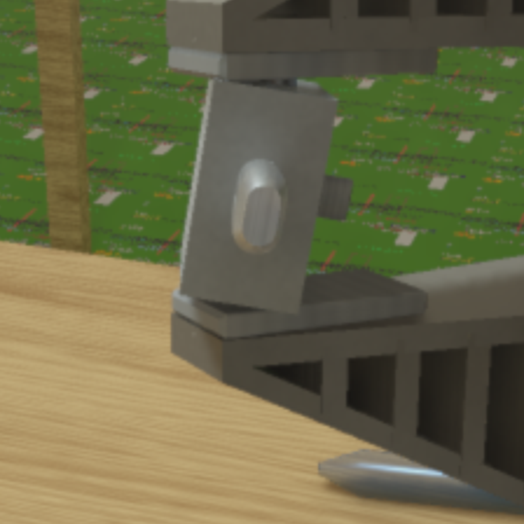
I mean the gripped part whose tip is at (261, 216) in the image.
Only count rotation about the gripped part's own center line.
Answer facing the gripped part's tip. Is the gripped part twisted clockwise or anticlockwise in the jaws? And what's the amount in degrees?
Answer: 10° clockwise
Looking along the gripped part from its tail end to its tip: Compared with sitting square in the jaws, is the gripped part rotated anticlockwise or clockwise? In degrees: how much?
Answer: 10° anticlockwise
